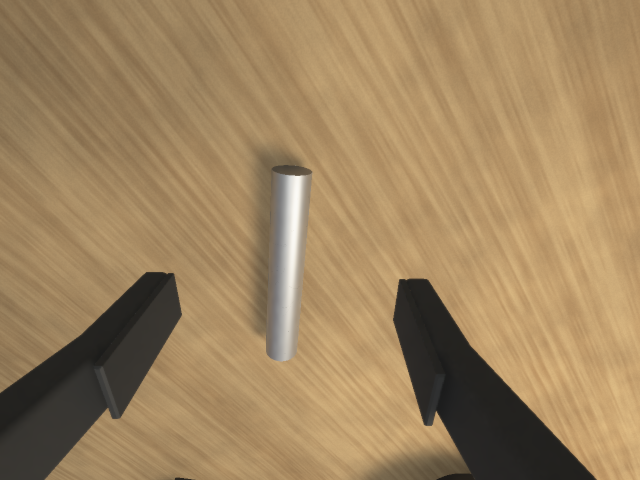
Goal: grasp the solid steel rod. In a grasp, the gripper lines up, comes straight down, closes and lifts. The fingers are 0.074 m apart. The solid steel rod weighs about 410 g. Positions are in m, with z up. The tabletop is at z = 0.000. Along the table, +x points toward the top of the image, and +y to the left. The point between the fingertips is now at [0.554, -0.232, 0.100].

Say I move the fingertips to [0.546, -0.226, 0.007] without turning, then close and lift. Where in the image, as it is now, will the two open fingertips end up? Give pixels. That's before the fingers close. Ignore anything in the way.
[230, 214] and [353, 217]

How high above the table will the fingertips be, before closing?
0.007 m

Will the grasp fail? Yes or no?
No

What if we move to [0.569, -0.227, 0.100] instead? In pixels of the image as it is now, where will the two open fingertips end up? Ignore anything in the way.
[153, 252] and [384, 258]

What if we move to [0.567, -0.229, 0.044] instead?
[212, 202] and [367, 206]
